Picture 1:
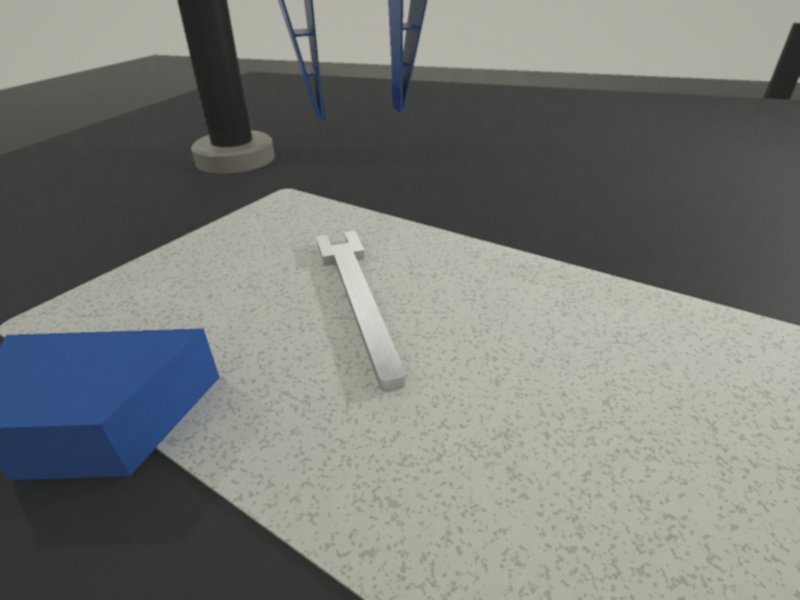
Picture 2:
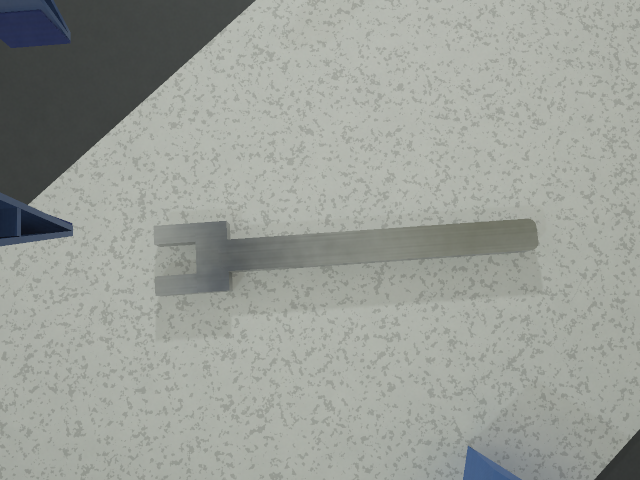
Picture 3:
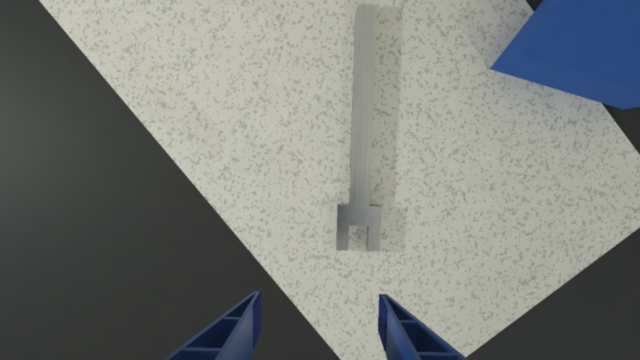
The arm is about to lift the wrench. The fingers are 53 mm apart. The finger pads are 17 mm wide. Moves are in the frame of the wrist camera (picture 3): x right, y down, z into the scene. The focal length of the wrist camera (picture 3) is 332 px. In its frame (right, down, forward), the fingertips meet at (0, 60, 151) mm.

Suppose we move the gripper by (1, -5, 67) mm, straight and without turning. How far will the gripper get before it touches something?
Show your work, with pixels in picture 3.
Path of the gripper's tip: (319, 311) to (320, 262)
Height above the table: 99 mm to 31 mm
Nothing is in the way.
Answer: All the way
